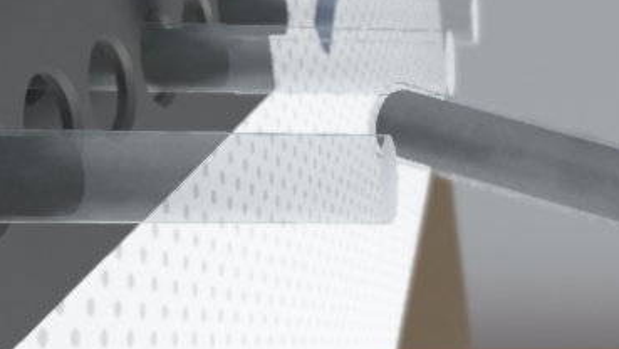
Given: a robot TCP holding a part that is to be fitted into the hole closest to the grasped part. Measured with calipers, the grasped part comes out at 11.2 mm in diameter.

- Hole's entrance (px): [55, 127]
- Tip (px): [387, 119]
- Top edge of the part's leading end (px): [393, 84]
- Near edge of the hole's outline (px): [27, 127]
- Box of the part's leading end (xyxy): [367, 84, 406, 153]
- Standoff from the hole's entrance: 43.1 mm
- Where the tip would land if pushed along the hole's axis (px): [60, 114]
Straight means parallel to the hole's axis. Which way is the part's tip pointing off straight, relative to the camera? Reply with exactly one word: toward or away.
away
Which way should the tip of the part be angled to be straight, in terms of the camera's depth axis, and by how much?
Toward the camera, 18°
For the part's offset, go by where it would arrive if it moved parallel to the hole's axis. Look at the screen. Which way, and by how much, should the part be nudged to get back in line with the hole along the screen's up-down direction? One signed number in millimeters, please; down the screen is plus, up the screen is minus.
+1.8 mm
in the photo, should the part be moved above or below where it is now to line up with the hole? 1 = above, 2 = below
2
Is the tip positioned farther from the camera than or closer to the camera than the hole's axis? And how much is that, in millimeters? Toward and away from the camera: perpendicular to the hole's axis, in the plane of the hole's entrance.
Farther, 1.7 mm
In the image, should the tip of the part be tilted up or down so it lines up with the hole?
down
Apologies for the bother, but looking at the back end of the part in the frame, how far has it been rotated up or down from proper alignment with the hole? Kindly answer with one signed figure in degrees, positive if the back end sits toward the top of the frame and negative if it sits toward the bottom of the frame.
-14°
